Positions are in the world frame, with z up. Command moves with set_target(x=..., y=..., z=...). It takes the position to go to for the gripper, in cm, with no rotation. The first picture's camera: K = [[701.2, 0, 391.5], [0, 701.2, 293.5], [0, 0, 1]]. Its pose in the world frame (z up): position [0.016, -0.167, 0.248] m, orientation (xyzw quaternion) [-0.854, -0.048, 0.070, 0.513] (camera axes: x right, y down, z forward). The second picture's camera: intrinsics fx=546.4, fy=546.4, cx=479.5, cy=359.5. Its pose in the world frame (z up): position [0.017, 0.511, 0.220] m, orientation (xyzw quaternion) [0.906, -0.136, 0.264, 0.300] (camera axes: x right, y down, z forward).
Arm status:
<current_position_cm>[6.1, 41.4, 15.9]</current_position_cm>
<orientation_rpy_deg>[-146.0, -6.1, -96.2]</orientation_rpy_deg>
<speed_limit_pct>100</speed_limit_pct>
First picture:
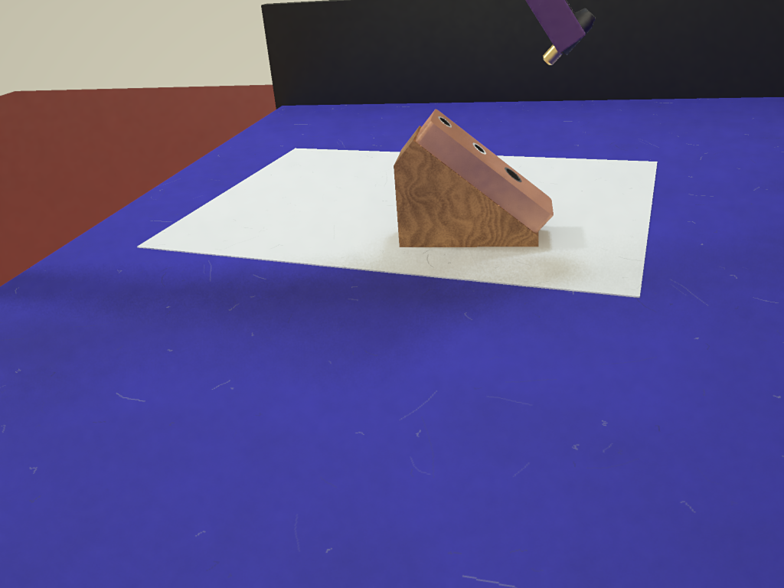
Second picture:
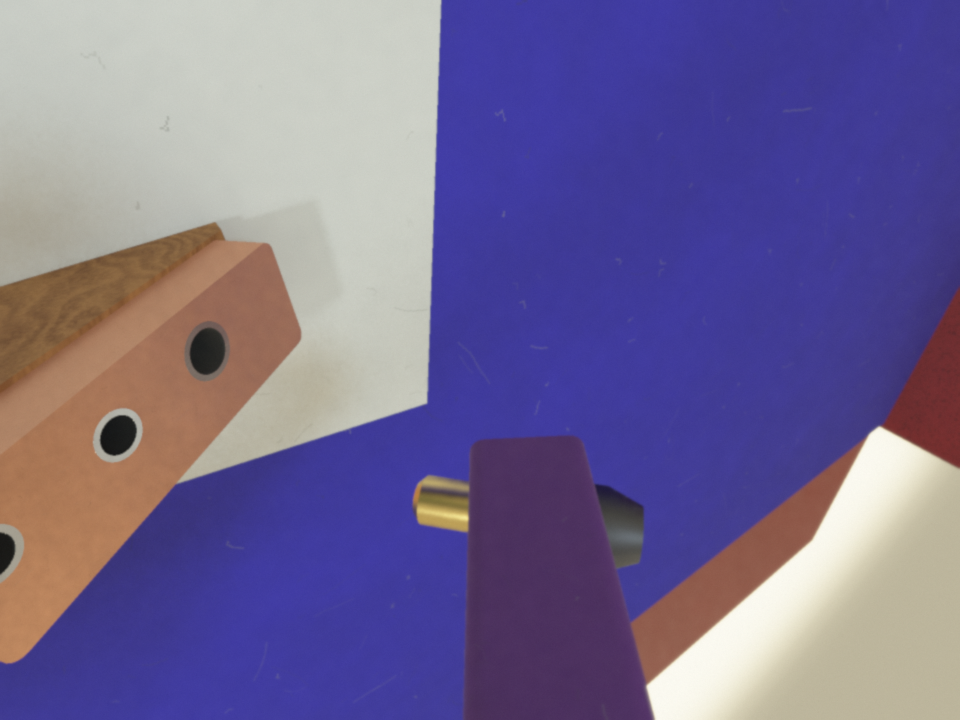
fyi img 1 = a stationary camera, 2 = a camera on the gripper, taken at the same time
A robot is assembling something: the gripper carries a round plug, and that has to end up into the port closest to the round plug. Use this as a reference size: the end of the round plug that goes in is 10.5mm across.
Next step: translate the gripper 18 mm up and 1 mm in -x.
set_target(x=6.0, y=41.4, z=17.7)
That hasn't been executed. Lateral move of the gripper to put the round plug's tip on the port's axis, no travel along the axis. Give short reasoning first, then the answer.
Now at [6.1, 41.4, 15.9]
Move by [0.2, 0.0, -0.2]
x: 6.1 + 0.2 = 6.3
y: 41.4 + 0.0 = 41.4
z: 15.9 - 0.2 = 15.7
So: set_target(x=6.3, y=41.4, z=15.7)
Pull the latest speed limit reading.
100%
